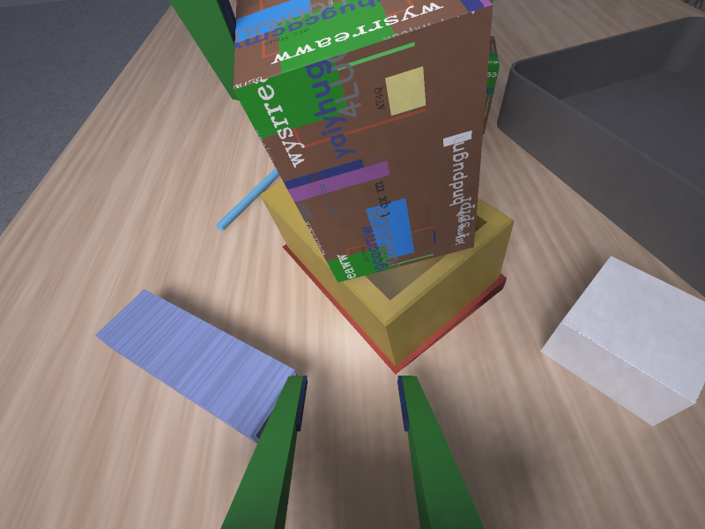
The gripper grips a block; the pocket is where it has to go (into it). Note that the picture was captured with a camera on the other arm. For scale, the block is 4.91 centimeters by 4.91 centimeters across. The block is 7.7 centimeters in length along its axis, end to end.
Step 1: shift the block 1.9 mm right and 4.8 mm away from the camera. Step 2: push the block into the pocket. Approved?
Not yet. Tilt the block's tail end 3° right and 2° away from the camera, pivoting on its tip. Twist it 29° counterclockwise, as seen from its tail end. Then make that move, and slide it straight in.

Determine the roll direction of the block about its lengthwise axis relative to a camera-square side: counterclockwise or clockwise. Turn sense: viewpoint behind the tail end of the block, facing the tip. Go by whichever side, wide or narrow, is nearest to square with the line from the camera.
counterclockwise

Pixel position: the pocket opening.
(396, 223)

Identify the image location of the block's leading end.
(389, 213)

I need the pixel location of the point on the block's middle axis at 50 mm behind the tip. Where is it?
(364, 100)

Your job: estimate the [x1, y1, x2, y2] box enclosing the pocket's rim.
[313, 164, 487, 300]

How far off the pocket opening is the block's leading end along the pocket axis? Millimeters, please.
12.2 mm

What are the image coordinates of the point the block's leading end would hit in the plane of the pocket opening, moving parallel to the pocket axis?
(392, 233)

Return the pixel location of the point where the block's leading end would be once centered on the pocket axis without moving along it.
(393, 204)
